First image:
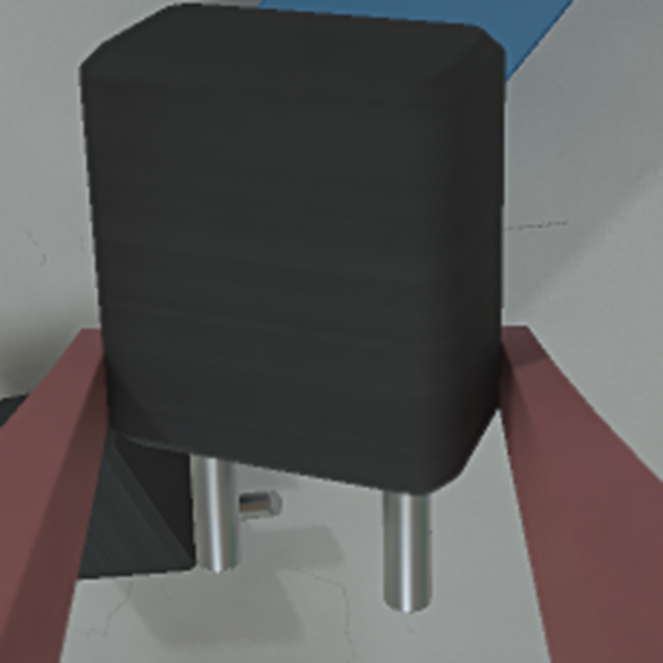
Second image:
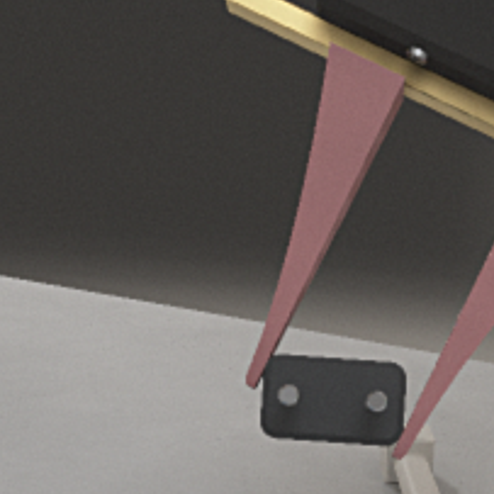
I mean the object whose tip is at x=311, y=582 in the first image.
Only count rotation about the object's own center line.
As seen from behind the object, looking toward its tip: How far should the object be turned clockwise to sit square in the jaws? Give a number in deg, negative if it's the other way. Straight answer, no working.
-22
